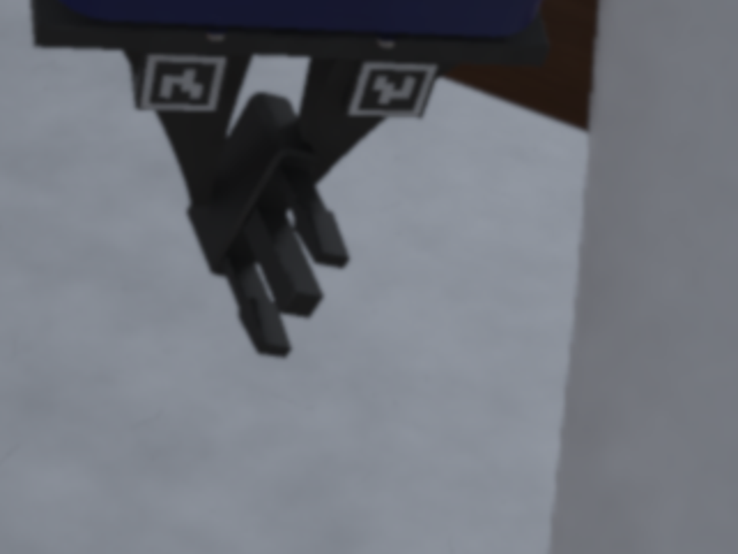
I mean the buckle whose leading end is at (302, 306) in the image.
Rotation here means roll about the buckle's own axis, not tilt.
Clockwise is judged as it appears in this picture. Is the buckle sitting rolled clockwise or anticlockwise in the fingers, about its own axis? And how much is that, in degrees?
clockwise, 19.0°
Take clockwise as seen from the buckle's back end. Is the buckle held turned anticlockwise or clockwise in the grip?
anticlockwise
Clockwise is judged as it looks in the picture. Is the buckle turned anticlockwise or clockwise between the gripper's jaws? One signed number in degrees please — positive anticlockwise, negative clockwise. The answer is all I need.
-19.0
